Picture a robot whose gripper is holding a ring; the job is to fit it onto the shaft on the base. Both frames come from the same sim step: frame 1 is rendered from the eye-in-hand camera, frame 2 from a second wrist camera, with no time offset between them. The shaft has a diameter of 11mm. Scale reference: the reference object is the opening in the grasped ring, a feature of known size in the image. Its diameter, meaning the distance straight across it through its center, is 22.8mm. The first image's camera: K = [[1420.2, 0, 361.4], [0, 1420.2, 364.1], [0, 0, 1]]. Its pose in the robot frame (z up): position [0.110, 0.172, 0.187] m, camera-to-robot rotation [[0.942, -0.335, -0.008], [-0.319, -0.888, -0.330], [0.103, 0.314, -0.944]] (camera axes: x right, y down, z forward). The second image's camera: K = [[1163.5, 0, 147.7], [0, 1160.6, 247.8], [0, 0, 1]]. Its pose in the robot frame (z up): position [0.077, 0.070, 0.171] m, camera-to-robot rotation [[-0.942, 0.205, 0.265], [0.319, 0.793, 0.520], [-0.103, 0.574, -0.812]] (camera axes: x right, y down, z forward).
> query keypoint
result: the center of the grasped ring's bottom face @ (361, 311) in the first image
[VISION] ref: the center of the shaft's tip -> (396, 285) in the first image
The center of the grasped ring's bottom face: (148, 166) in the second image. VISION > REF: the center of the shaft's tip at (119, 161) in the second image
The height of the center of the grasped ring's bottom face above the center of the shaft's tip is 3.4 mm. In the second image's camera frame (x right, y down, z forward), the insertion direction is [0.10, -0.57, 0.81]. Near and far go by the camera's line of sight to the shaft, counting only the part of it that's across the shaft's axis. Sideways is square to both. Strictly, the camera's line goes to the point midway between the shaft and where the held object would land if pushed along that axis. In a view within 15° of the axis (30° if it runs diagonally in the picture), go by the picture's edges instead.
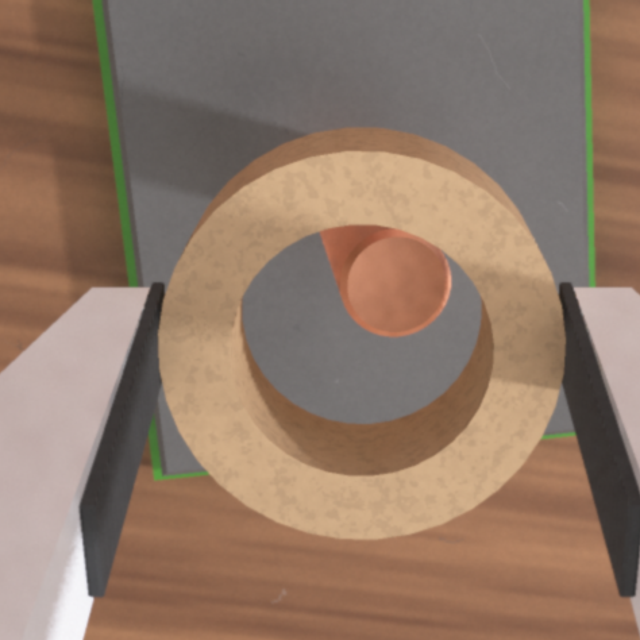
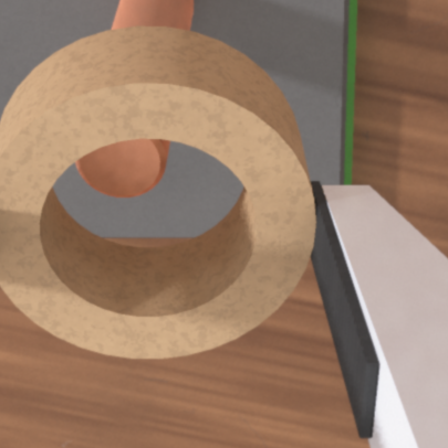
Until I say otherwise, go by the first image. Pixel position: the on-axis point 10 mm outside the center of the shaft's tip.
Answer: (410, 313)
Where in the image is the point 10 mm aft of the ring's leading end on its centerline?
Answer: (361, 342)
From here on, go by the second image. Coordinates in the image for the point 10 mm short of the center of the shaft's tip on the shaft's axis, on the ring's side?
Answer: (108, 207)
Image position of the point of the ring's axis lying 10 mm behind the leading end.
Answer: (148, 215)
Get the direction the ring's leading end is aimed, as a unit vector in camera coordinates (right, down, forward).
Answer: [0.00, -0.58, 0.81]
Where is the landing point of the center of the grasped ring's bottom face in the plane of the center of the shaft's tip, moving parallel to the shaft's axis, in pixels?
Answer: (151, 151)
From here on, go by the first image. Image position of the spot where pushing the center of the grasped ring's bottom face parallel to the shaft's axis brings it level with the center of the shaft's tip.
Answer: (358, 302)
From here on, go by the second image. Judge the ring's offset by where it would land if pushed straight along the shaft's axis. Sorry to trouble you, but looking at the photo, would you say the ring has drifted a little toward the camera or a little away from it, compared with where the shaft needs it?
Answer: toward
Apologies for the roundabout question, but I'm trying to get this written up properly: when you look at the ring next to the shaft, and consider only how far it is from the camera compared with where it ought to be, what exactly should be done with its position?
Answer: Move it farther from the camera
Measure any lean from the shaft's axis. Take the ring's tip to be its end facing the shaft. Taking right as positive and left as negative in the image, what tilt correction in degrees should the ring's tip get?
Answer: 6°
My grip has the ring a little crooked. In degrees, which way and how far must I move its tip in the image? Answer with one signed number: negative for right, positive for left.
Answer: -6°
